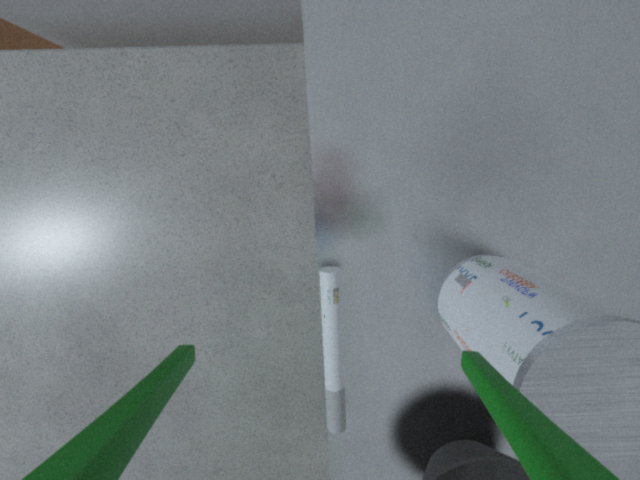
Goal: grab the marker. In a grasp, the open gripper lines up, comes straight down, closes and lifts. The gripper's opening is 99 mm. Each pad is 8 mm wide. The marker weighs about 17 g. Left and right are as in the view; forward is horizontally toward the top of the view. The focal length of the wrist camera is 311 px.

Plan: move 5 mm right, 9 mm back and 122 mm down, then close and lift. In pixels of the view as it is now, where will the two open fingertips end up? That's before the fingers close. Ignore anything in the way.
(269, 272) and (399, 274)

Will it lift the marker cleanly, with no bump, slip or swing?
Yes.
